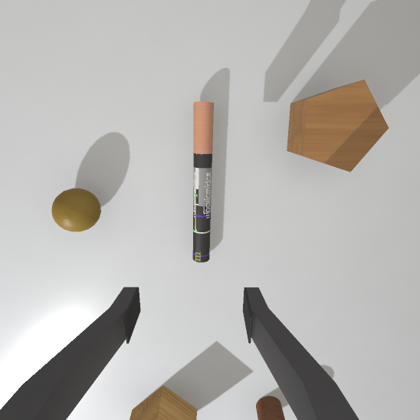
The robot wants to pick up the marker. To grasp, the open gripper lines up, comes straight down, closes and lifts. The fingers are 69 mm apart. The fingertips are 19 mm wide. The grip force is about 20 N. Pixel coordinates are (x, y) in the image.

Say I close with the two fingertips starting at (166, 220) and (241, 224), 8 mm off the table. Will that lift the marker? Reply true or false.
true
